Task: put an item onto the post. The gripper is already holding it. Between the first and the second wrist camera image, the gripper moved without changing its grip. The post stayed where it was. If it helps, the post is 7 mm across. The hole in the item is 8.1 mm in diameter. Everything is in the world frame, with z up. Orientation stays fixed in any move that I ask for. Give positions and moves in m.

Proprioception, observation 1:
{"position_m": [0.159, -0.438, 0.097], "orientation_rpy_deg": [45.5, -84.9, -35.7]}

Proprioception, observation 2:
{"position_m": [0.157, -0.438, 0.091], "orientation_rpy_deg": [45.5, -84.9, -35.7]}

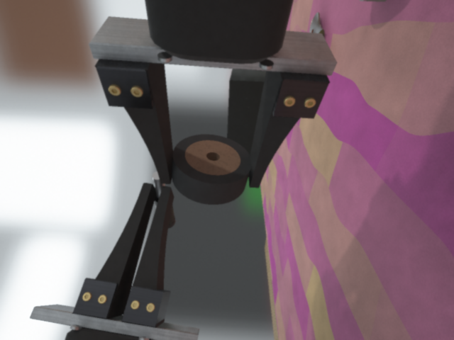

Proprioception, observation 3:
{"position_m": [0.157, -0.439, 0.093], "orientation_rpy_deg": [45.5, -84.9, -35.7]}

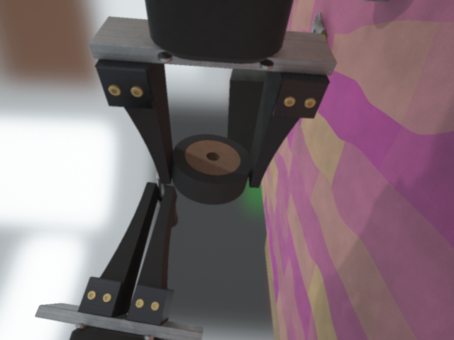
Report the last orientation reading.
[45.5, -84.9, -35.7]
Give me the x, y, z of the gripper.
[0.157, -0.439, 0.093]
